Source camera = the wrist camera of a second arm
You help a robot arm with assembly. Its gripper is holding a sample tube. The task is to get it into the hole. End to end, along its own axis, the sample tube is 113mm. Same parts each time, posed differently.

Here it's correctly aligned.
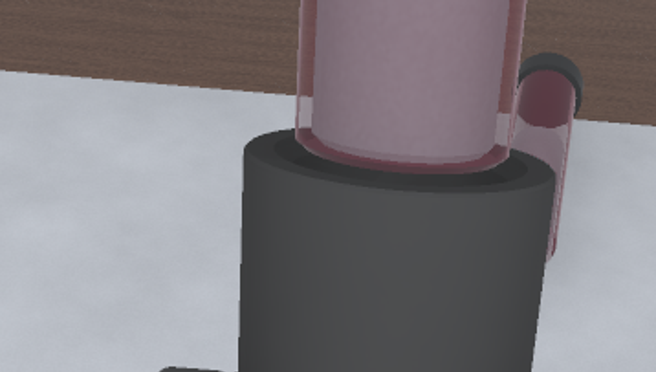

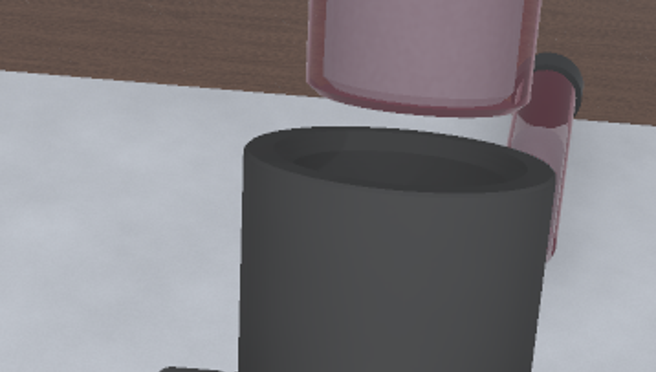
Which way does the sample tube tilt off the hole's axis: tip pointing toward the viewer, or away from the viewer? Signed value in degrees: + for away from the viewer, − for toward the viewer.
0

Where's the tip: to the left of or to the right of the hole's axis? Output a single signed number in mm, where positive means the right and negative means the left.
1.3

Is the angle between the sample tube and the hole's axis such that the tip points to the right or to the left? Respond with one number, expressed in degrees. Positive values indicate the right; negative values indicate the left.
0

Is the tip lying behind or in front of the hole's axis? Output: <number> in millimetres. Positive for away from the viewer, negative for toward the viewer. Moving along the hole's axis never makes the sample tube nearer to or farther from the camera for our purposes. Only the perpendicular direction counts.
-3.6
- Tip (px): (417, 98)
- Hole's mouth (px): (401, 156)

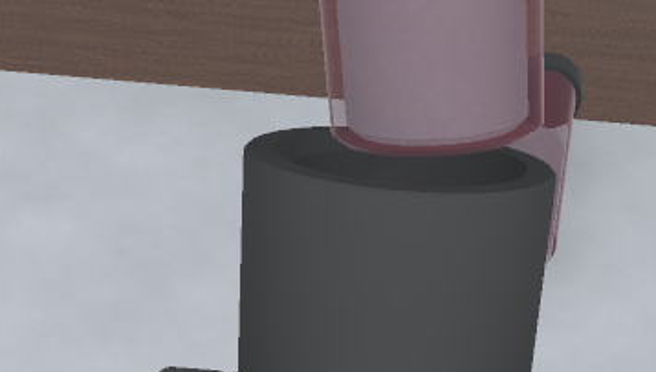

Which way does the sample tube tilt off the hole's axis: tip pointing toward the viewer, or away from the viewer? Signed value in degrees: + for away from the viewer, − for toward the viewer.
3

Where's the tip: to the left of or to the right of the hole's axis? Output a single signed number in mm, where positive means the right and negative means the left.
4.0

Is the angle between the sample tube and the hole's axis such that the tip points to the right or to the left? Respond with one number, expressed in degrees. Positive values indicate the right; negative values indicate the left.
8

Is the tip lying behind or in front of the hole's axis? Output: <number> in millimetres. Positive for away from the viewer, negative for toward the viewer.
2.0
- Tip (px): (438, 132)
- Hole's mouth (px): (401, 156)

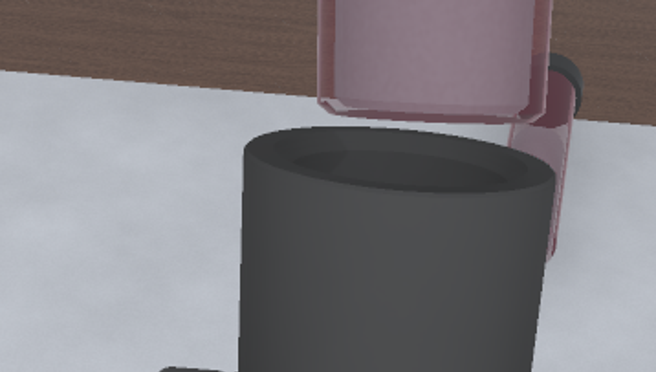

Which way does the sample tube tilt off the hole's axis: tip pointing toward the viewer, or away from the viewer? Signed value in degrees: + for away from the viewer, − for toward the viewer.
-6

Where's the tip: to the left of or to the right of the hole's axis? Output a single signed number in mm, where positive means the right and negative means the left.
2.9

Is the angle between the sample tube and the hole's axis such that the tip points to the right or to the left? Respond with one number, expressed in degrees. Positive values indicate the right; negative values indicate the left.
3

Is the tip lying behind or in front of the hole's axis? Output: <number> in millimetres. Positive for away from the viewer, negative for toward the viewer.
-6.7
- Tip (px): (430, 116)
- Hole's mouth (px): (401, 156)

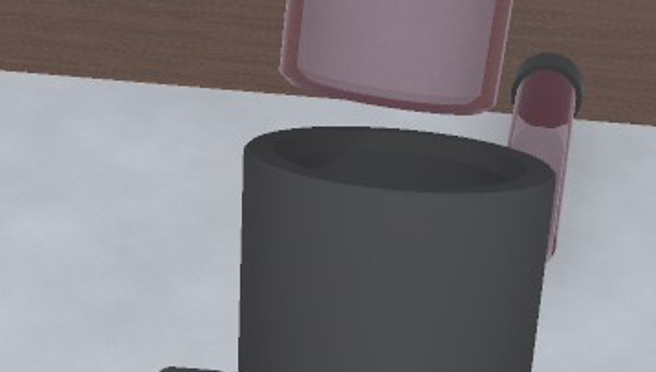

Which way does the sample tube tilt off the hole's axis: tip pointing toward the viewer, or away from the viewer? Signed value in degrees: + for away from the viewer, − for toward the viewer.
-3

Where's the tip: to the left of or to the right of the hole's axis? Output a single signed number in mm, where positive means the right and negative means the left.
-2.2

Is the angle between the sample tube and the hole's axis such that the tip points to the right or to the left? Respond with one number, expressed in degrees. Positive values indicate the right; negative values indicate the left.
-4

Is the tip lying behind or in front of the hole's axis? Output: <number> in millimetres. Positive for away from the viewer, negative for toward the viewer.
1.1
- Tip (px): (387, 95)
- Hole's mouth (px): (401, 156)

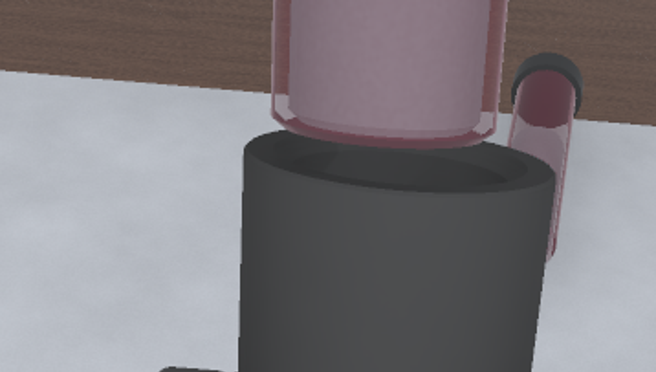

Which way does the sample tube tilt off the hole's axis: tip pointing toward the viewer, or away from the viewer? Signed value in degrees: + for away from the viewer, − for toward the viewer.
-1

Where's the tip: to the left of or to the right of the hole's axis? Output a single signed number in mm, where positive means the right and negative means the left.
-2.2

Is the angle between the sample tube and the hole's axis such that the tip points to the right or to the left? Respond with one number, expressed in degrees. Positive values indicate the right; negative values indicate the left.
1

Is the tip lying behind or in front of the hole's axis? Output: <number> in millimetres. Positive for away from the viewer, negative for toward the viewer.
-5.5
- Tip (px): (383, 130)
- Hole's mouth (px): (401, 156)

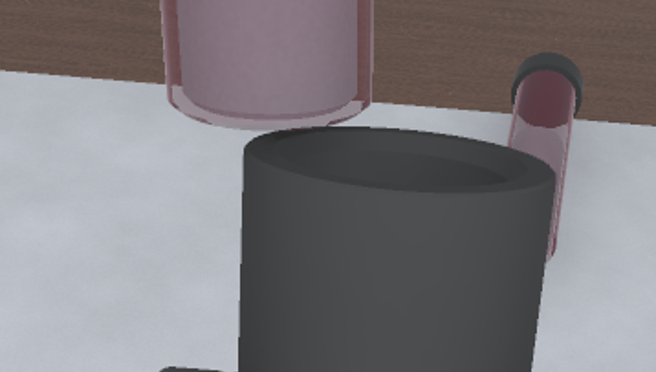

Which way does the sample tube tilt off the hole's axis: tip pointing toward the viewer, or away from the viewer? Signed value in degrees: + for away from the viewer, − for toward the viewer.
6

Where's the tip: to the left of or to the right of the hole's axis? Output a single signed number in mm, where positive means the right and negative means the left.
-15.8

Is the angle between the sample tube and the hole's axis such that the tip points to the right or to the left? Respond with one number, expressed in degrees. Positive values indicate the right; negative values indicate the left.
3

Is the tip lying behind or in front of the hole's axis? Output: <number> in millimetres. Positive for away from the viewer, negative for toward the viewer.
12.4
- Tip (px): (270, 104)
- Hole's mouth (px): (401, 156)

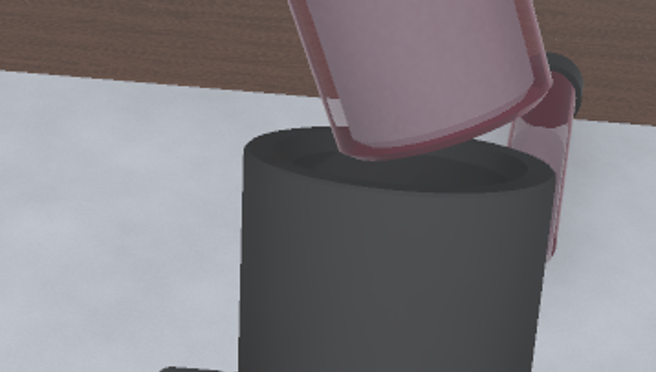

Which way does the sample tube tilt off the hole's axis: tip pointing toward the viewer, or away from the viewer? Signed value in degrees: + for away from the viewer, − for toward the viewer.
4

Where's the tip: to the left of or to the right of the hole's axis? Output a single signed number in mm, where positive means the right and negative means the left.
4.8

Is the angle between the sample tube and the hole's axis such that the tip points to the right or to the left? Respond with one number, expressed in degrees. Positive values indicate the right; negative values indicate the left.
22

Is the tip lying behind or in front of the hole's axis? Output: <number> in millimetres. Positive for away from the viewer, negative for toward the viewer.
-3.8
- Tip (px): (446, 121)
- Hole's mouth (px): (401, 156)
